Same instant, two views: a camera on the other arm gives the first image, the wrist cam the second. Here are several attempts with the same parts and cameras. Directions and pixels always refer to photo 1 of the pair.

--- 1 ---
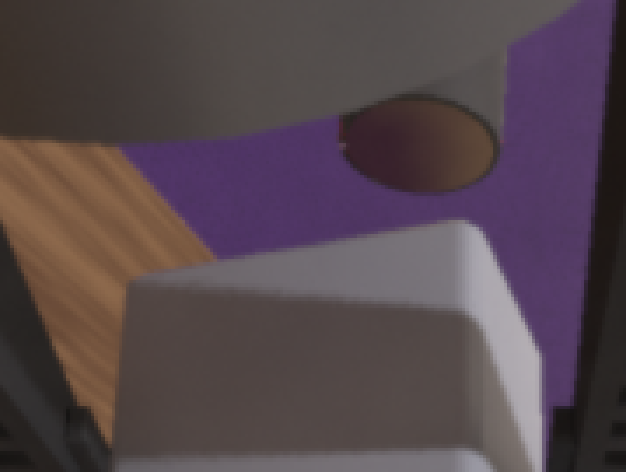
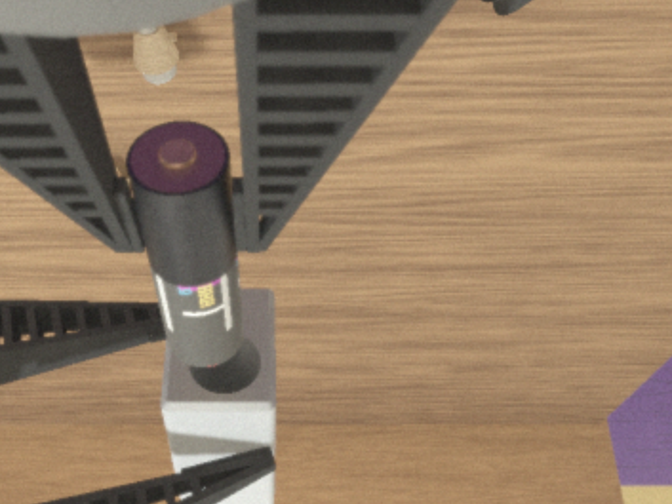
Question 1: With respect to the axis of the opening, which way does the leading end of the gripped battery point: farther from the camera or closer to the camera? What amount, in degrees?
Farther, 2°
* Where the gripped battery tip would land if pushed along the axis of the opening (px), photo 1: [417, 287]

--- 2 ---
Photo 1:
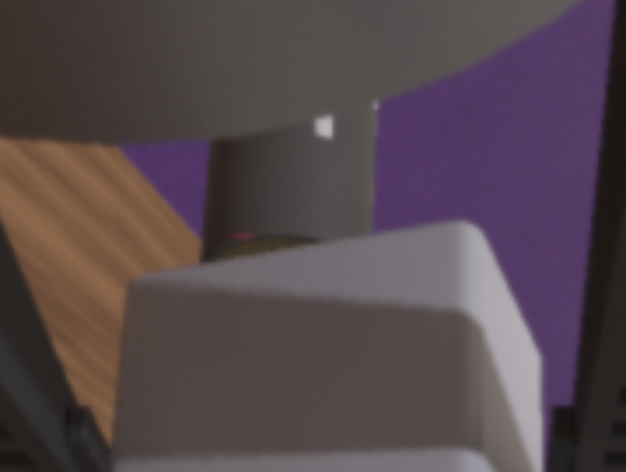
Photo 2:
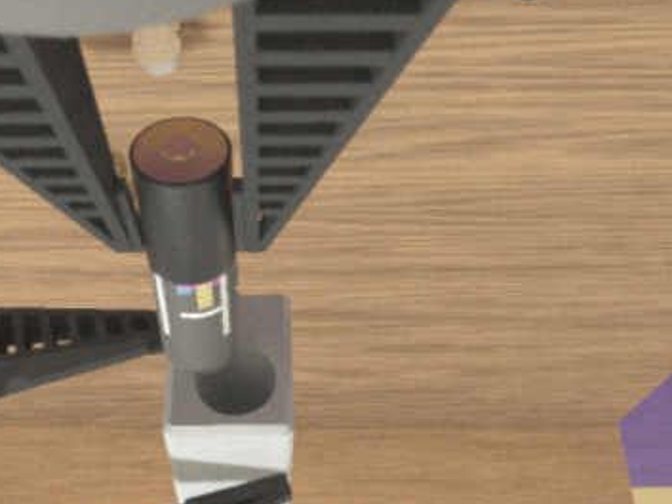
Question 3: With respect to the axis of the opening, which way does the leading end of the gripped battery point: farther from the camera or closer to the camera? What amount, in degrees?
0°
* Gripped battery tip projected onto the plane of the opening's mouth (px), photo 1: [285, 286]

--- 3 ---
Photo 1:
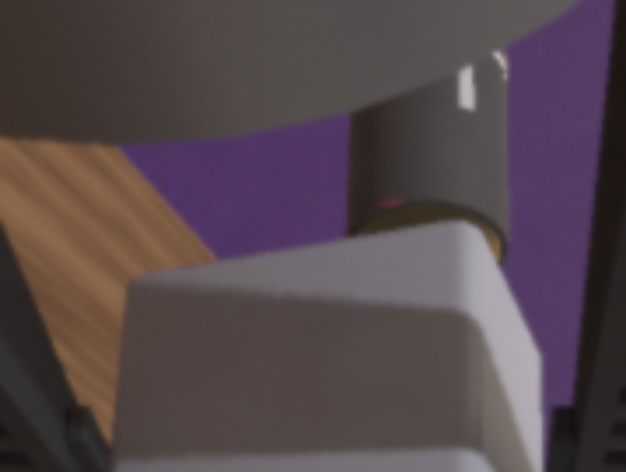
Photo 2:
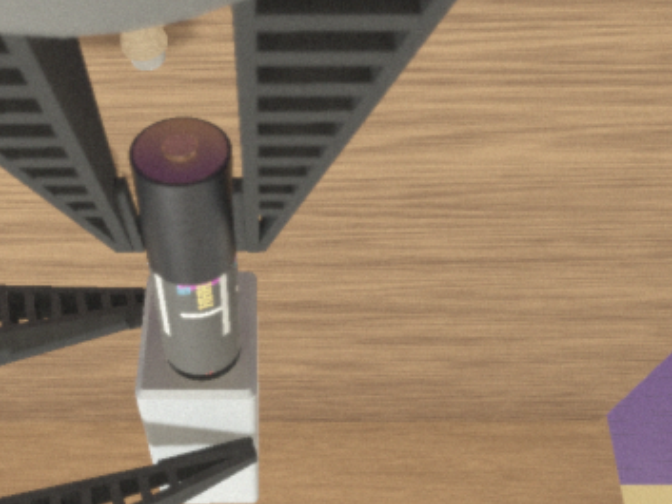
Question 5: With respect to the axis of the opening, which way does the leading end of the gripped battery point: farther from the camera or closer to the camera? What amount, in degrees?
0°
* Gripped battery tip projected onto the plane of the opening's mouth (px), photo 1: [426, 308]

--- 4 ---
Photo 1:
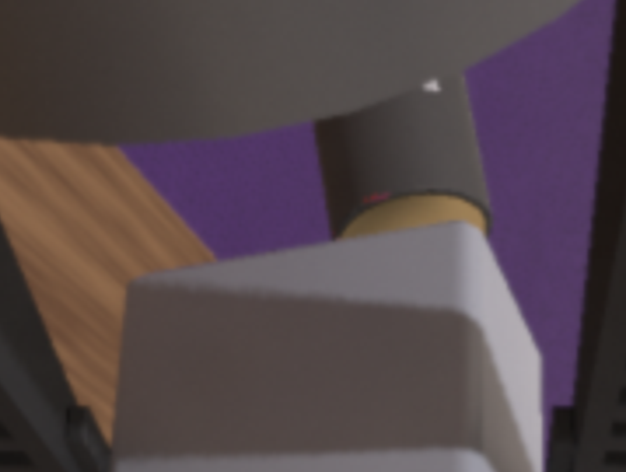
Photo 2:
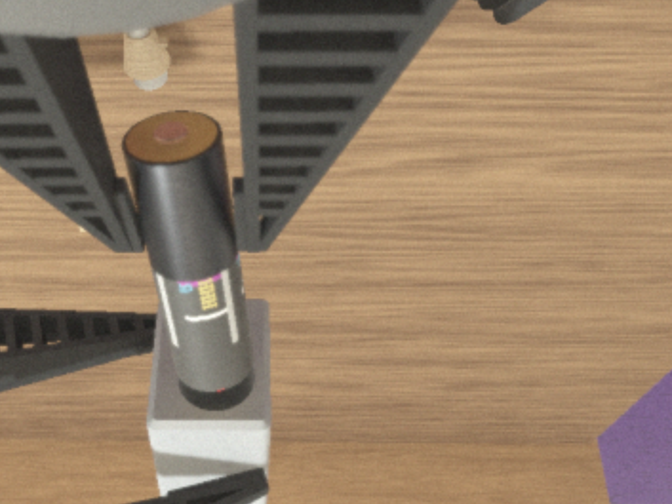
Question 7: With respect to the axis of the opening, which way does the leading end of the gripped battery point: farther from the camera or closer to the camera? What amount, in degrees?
Farther, 3°
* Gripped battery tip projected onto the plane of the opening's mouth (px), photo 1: [412, 308]

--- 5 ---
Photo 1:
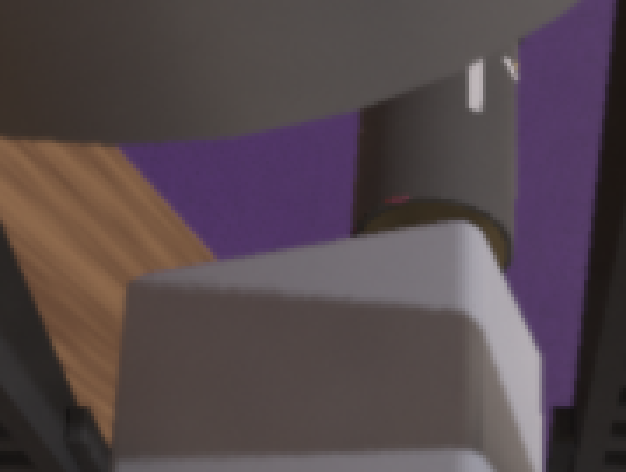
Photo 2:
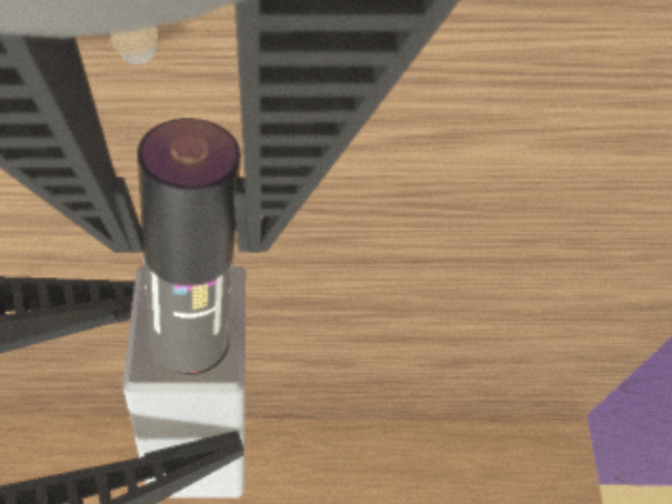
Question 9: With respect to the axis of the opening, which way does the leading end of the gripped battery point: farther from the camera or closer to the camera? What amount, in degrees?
Closer, 3°
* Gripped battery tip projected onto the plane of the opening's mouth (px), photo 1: [431, 303]
